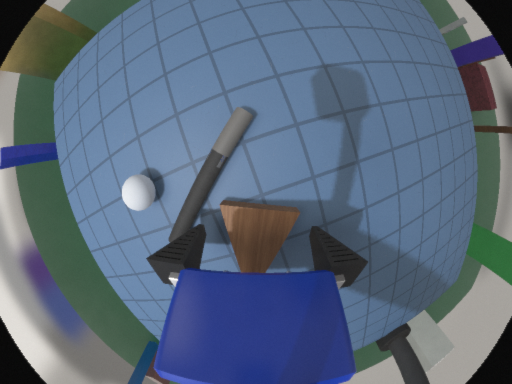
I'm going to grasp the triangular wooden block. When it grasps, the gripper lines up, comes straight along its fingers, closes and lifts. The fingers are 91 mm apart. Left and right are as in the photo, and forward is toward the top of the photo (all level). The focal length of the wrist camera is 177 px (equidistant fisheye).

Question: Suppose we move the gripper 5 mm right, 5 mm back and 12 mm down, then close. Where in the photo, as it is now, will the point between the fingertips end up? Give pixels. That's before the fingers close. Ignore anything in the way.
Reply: (263, 230)

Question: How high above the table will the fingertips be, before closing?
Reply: 8 mm

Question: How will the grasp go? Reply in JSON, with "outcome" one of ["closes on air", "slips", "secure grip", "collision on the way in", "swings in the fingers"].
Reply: {"outcome": "secure grip"}

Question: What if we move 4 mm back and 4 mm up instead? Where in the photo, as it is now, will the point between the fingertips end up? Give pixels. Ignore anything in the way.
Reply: (257, 237)

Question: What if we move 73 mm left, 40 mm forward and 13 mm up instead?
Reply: (164, 187)
